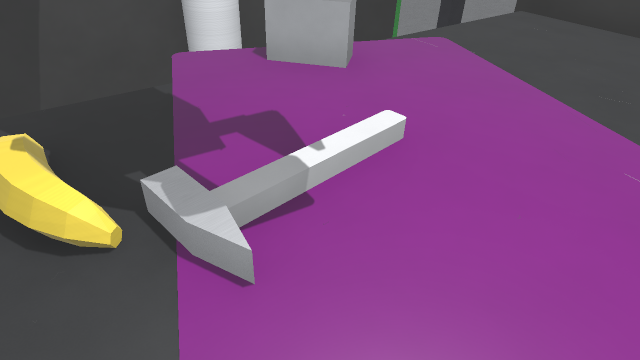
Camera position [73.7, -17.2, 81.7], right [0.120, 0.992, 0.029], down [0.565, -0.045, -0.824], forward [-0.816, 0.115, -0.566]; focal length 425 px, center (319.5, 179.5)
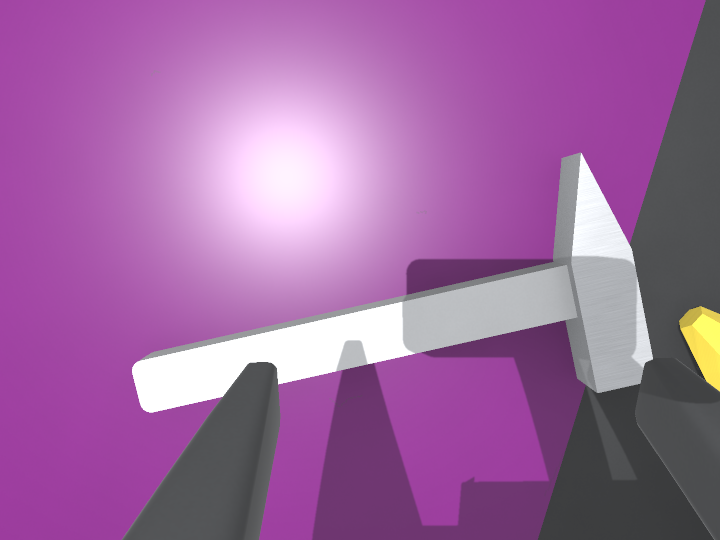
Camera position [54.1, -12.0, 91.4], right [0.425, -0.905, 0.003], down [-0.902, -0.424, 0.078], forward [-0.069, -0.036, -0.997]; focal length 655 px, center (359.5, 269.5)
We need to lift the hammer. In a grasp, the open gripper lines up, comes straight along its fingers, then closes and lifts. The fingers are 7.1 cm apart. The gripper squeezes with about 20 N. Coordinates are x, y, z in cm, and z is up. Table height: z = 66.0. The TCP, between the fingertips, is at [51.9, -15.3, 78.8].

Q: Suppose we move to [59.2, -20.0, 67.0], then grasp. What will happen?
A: It's held firmly, and lifts cleanly.
